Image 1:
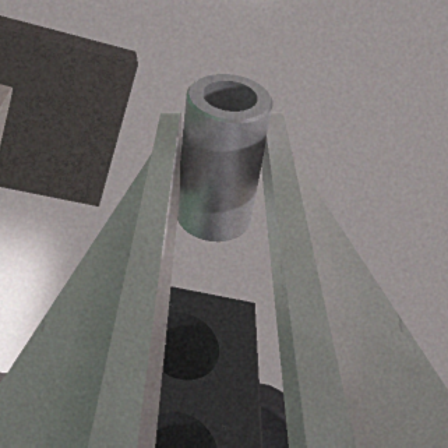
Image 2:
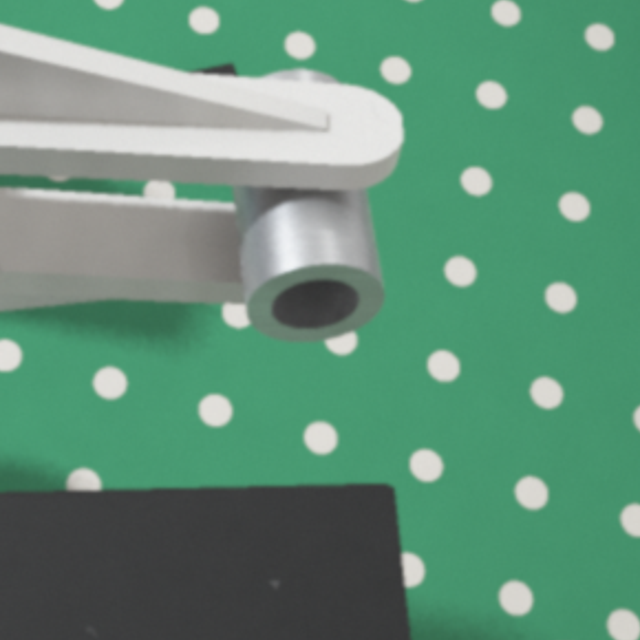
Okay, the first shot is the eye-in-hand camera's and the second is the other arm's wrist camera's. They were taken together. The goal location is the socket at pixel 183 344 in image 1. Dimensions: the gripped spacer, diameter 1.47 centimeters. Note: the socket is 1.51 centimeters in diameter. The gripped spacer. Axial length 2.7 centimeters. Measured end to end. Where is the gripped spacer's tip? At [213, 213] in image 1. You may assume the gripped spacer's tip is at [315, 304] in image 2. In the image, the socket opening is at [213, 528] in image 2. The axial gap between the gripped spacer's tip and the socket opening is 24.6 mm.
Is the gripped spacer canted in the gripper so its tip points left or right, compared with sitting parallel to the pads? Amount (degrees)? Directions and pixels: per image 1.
left, 6°
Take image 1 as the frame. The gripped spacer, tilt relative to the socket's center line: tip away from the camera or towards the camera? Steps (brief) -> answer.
If it were straight, the gripped spacer would be seen about 48° from end-on
It's seen about 46° from end-on
Its rear end leans 48 - 46 = 2° towards the camera, so its tip points away from the camera
So: away
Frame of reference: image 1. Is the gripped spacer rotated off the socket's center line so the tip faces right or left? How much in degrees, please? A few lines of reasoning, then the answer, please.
Tip at [213, 213]
20 mm back along its center line: [225, 130]
If it were straight, that would be at [245, 134]
The difference has a component of 19.8 px left
At about 5.68 px/mm, that's 19.8 / 5.68 = 3.5 mm
Its rear end leans asin(3.5 / 20) = 10° that way, so its tip points right
So: right, 10°
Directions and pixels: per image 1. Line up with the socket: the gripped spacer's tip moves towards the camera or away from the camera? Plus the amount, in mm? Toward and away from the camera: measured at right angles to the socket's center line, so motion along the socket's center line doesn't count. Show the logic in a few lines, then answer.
Image 1: tip at [213, 213], socket at [183, 344]
Image 2: tip at [315, 304], socket at [213, 528]
Let g be the gap along the axis, d the offset away from image 1's camera, and s the offset to the right in image 1
s ≈ -4.3 mm
In image 1 it looks 24.0 mm out along the axis: 0.6 g + 0.8 d + 0.02 s = 24.0
In image 2 it looks 23.3 mm out along the axis: 0.97 g + 0.04 d + 0.24 s = 23.3
Solving: g = 24.6 mm, d = 11.7 mm
So: towards, 11.7 mm
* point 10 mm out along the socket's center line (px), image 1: [196, 314]
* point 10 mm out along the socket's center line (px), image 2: [208, 434]
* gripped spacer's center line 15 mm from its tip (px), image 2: [299, 195]
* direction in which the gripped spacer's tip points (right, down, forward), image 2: [0.03, 0.87, -0.49]
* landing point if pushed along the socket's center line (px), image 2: [335, 528]
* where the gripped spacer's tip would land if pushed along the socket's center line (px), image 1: [181, 293]
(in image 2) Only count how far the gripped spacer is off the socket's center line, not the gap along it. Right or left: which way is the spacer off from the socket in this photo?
It's off to the right.
